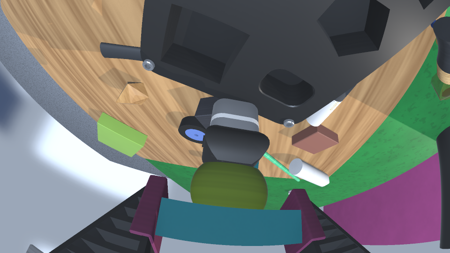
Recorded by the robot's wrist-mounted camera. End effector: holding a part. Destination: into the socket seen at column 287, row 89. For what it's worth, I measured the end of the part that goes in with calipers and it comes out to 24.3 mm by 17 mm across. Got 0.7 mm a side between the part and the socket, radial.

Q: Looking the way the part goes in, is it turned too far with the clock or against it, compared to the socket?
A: Against it
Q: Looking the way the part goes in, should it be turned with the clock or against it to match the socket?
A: With it
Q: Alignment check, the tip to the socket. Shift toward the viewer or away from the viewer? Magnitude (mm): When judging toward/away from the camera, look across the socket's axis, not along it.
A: 18.1 mm toward
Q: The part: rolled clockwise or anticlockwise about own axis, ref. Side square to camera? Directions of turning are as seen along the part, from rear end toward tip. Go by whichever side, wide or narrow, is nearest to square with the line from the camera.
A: clockwise
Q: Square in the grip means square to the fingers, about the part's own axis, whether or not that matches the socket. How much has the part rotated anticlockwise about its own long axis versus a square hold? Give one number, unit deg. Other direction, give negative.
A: 0
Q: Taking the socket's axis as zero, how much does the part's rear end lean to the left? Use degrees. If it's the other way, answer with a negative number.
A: -7
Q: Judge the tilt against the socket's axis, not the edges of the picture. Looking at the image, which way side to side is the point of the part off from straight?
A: Left
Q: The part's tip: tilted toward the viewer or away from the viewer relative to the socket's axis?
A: away
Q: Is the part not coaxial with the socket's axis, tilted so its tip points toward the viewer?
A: no
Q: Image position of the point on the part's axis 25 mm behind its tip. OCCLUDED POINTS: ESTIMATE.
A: [232, 150]
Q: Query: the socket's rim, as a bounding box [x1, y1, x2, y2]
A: [259, 69, 313, 106]
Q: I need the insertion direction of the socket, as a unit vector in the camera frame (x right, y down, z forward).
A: [0.19, -0.84, 0.50]
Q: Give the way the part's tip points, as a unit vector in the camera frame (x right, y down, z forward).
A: [0.07, -0.80, 0.60]
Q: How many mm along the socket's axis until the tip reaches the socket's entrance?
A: 2.2 mm
